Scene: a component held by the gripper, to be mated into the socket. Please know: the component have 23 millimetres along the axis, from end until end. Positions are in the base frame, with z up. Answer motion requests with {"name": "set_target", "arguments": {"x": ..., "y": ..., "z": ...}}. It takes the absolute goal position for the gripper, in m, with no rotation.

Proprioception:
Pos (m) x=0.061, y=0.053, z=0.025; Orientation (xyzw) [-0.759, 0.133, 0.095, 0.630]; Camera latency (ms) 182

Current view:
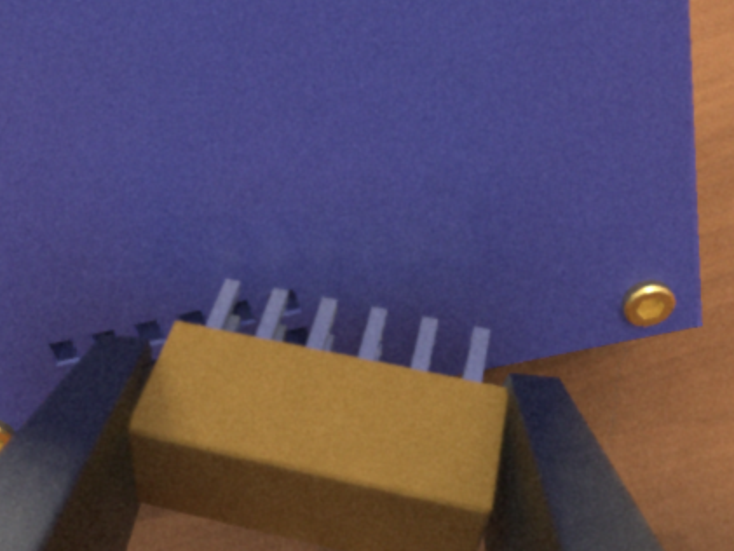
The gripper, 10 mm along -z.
{"name": "set_target", "arguments": {"x": 0.061, "y": 0.053, "z": 0.015}}
